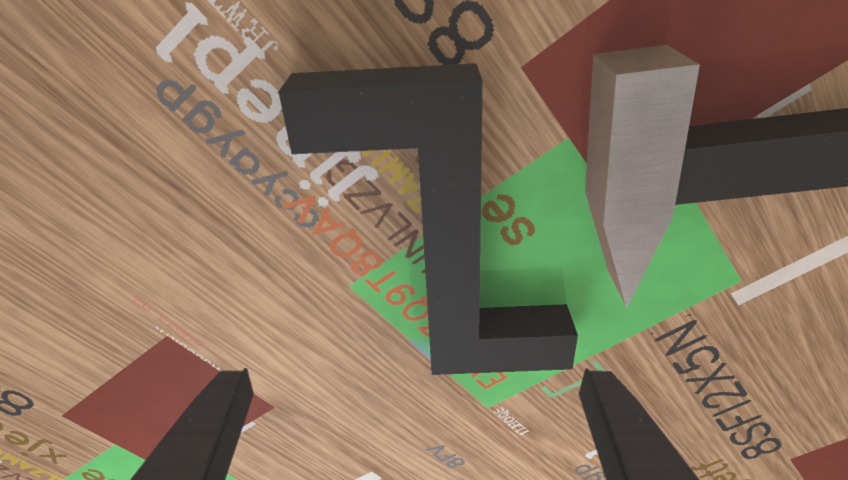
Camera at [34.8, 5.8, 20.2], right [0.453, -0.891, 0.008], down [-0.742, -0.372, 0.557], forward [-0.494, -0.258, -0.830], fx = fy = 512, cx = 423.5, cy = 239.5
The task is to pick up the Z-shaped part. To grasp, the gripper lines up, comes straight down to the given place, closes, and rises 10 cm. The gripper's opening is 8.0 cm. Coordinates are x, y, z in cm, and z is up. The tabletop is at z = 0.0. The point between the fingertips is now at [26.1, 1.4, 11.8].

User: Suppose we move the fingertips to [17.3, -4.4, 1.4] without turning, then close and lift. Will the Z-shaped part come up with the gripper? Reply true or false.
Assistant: false

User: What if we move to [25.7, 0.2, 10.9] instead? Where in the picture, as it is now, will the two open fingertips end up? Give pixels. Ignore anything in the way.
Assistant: [302, 376] and [602, 376]

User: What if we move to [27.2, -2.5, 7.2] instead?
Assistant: [418, 285] and [662, 286]
